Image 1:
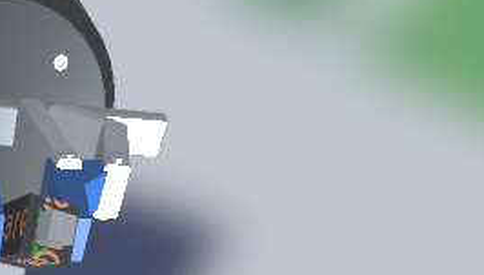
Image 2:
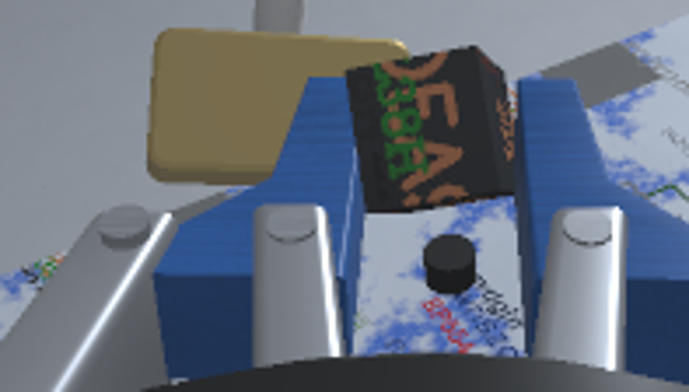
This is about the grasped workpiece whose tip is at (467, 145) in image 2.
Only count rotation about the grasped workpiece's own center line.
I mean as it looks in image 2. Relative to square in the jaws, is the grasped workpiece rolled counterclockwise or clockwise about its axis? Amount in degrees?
Counterclockwise, 10°
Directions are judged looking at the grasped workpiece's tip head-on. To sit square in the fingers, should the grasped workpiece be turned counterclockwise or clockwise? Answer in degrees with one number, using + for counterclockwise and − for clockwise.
10
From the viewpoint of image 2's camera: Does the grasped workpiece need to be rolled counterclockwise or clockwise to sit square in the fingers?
Clockwise
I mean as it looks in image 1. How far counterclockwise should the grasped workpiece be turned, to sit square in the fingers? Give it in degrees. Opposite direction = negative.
10
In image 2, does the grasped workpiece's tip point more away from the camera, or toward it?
Away
